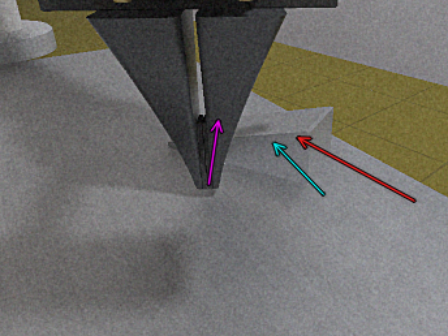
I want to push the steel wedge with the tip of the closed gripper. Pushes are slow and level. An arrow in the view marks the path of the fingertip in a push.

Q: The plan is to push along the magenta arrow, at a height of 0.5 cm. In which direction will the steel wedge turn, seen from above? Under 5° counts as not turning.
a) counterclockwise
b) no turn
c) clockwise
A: c
